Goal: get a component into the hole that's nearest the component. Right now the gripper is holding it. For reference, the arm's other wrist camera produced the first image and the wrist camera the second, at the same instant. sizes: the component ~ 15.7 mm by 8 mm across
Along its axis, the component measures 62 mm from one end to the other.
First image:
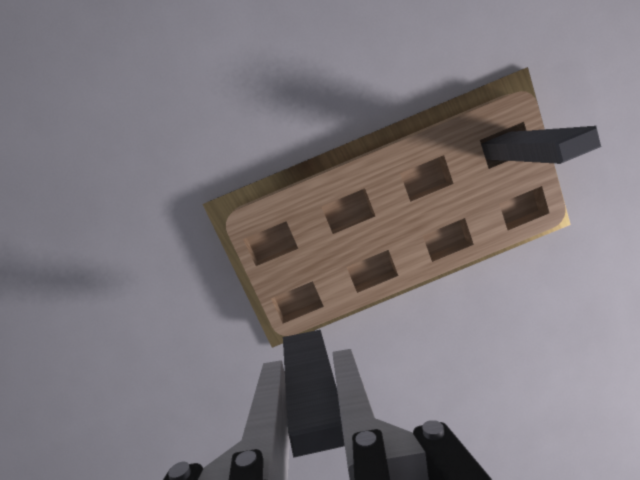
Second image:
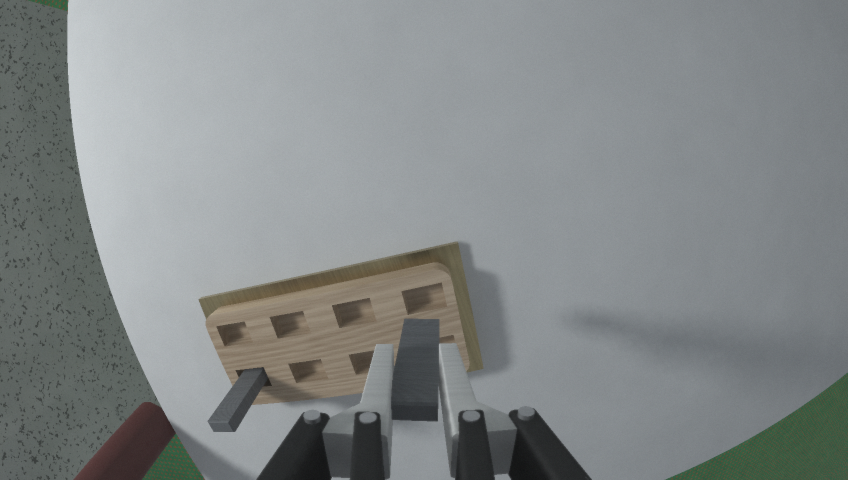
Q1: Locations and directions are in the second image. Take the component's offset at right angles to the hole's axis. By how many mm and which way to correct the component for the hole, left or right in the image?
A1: 1.3 mm right
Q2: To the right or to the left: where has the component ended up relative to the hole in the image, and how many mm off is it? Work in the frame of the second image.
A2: To the left, 1.3 mm
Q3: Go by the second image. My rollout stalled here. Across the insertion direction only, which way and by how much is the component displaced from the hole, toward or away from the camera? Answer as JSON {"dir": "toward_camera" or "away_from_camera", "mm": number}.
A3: {"dir": "toward_camera", "mm": 2.5}
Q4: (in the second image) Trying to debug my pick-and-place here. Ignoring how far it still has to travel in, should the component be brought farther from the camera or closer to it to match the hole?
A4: Farther
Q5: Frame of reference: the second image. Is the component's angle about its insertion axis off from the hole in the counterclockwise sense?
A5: No.
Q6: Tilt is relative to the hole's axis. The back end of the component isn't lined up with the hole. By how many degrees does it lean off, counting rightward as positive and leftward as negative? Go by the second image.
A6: -2.6°
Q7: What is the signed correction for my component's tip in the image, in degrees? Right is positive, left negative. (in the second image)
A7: -2.6°
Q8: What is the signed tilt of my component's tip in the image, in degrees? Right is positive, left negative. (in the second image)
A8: 2.6°
